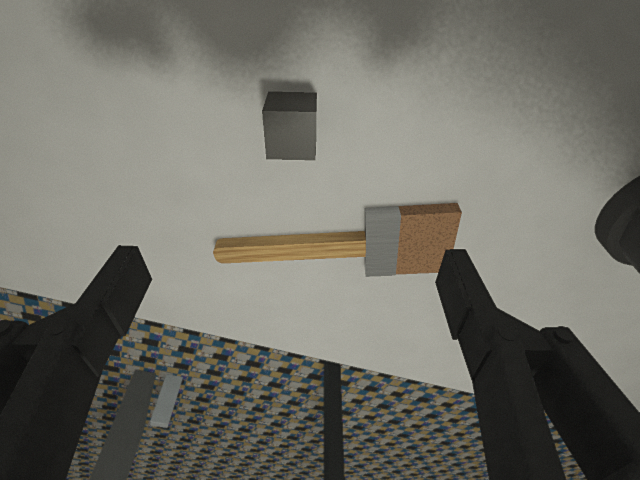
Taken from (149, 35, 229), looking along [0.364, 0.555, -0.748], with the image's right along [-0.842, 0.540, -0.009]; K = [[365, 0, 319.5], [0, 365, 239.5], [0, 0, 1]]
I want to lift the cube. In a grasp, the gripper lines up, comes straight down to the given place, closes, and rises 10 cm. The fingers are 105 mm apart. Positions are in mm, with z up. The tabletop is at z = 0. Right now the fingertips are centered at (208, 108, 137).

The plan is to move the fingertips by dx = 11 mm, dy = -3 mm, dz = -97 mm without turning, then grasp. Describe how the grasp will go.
The fingers miss it, and close on air.

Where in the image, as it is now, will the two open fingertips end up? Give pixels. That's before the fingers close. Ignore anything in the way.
(191, 144) and (377, 146)

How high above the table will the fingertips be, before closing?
41 mm
